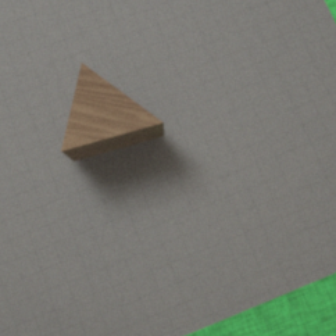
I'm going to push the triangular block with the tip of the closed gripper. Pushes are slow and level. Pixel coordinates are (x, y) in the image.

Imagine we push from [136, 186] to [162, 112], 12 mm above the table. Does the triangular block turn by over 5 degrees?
Yes.
